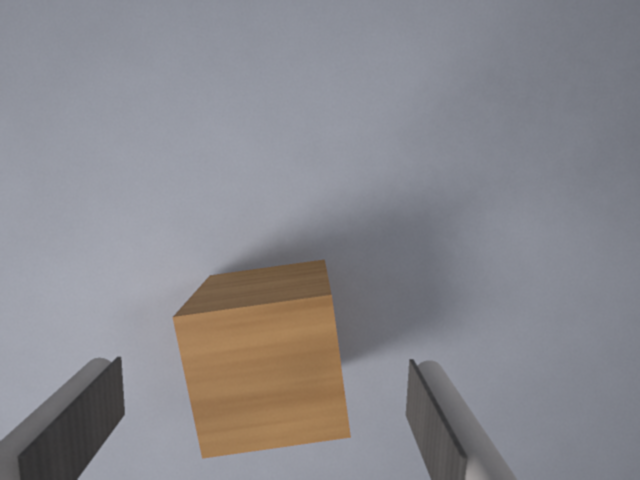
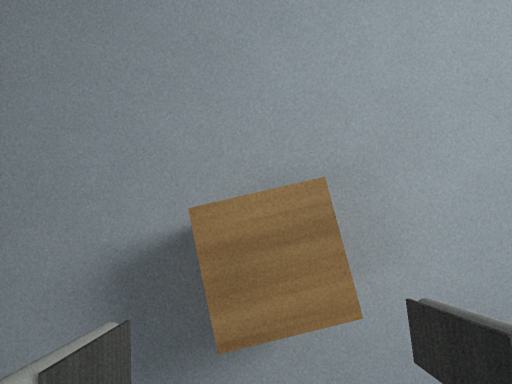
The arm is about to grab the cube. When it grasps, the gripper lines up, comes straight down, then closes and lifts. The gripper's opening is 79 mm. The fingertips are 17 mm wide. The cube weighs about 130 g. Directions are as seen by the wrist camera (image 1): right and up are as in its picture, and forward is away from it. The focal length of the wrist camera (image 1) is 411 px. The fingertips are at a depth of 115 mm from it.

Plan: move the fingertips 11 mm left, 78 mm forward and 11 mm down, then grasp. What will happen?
It's held firmly, and lifts cleanly.

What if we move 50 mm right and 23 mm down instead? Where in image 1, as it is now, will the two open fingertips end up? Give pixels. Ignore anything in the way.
(304, 470) and (583, 469)

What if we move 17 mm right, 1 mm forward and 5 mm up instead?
(185, 368) and (466, 370)
